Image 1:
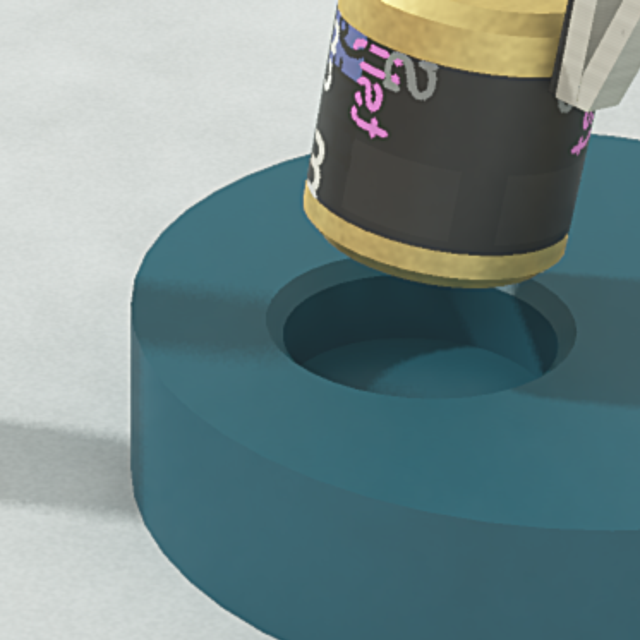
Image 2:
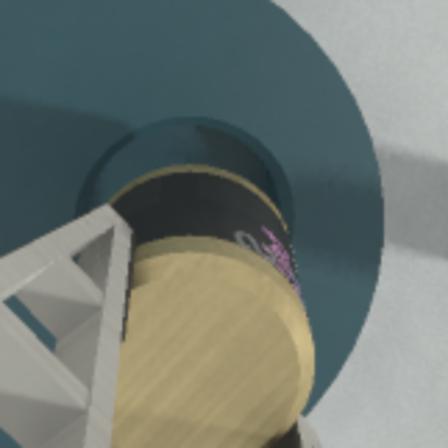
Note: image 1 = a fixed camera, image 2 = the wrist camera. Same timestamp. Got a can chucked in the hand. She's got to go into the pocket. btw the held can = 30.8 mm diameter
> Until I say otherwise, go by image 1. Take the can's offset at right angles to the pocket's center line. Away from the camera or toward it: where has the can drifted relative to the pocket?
Away from it
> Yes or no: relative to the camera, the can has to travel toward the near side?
Yes
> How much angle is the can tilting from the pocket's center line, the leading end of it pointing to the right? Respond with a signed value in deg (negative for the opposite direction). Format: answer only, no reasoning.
-7.4
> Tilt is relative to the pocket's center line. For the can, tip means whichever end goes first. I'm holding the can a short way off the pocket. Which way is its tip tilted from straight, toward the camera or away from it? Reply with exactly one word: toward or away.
toward
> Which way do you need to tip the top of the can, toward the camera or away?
toward
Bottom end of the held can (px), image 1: (431, 238)
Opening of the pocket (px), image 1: (421, 322)
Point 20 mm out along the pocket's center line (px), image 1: (429, 167)
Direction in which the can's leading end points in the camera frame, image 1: [-0.16, 0.88, 0.44]
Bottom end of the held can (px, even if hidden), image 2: (189, 254)
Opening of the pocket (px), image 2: (185, 223)
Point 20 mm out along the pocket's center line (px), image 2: (204, 275)
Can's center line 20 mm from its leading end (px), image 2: (190, 321)
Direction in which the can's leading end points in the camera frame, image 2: [0.00, -0.27, 0.96]
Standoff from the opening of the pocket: 10.7 mm
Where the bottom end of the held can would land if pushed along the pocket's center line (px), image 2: (181, 227)
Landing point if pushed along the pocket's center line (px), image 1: (427, 319)
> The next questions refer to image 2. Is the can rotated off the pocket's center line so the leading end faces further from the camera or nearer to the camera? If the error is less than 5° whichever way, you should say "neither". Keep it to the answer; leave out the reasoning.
neither
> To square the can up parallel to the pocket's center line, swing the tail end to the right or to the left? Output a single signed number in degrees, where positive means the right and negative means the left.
8.3
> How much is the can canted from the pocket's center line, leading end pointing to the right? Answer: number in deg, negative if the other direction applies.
8.3
